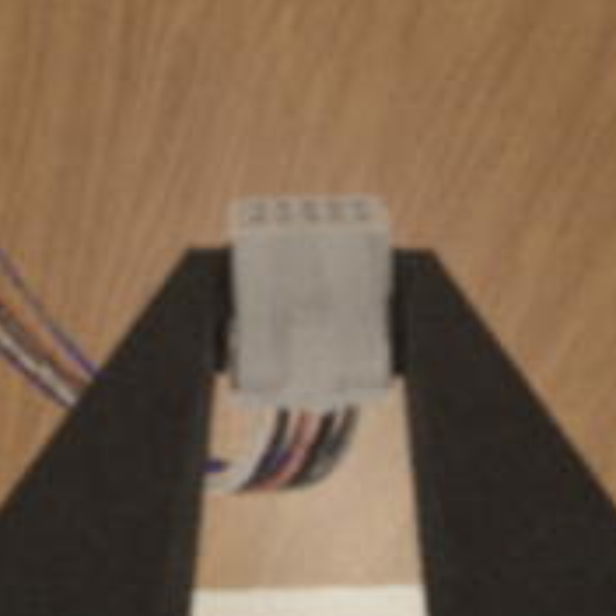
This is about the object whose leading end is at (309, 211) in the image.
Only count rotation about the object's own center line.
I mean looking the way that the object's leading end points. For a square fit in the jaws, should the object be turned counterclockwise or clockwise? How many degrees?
Counterclockwise, 4 deg
